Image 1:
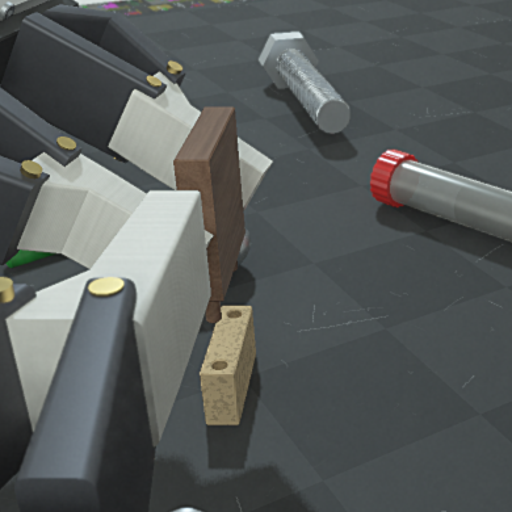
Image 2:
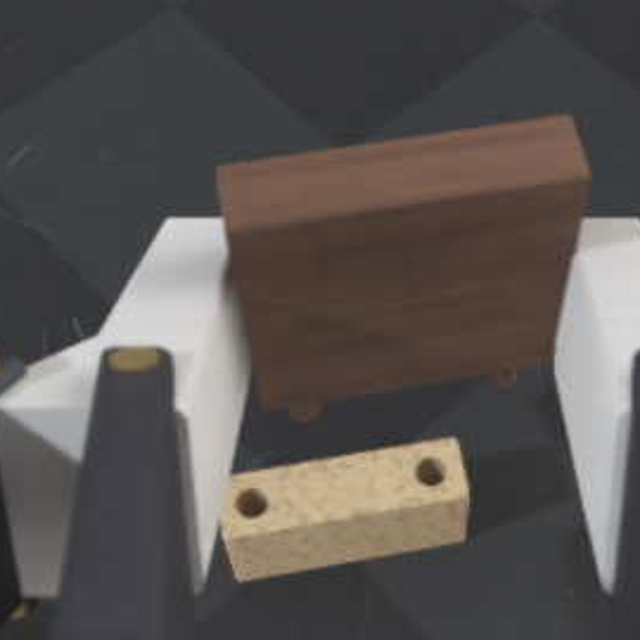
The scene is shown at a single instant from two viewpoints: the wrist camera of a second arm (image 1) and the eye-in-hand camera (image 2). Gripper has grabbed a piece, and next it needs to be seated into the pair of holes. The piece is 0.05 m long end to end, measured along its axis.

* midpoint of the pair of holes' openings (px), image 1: (227, 337)
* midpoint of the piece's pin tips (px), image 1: (223, 293)
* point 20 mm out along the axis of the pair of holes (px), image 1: (221, 283)
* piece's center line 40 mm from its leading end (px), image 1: (209, 165)
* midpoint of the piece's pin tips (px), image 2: (403, 393)
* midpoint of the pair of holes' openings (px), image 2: (342, 486)
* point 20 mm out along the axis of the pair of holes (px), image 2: (336, 427)
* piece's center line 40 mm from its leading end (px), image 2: (402, 224)
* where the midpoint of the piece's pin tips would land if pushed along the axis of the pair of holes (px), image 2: (403, 461)
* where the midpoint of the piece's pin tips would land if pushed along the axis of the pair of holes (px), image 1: (229, 356)

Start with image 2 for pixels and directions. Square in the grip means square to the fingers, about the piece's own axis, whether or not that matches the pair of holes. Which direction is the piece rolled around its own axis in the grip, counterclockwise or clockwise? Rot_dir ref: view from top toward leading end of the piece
counterclockwise

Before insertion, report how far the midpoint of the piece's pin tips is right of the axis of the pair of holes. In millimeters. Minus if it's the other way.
+9.5

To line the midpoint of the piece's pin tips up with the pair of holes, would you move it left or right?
left

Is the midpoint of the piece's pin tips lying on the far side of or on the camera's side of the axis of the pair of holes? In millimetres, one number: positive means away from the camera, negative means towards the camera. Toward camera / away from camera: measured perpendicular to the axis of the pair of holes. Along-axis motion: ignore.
+3.6

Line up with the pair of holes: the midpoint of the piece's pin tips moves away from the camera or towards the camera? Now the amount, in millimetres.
towards, 3.6 mm
